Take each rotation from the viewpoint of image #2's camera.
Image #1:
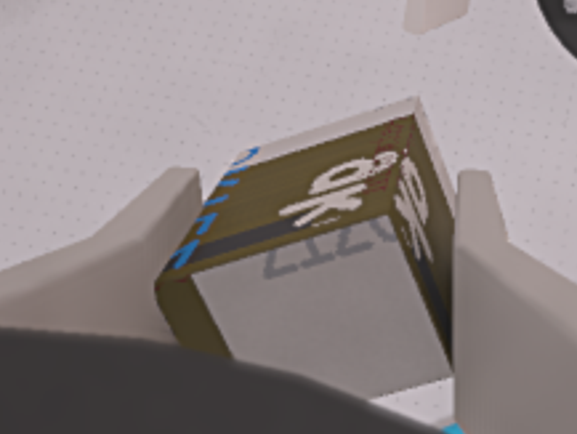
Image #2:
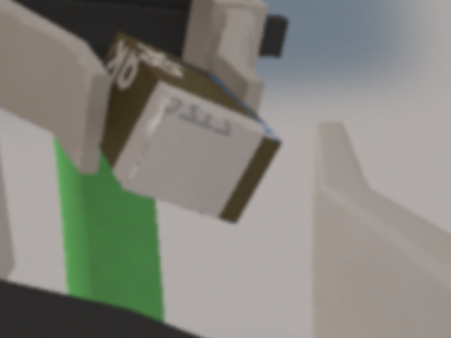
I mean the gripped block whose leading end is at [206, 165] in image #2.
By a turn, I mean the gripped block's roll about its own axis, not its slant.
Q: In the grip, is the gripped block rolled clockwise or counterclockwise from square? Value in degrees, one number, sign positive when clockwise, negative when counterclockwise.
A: +19
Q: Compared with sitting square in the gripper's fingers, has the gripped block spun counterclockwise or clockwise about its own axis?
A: clockwise
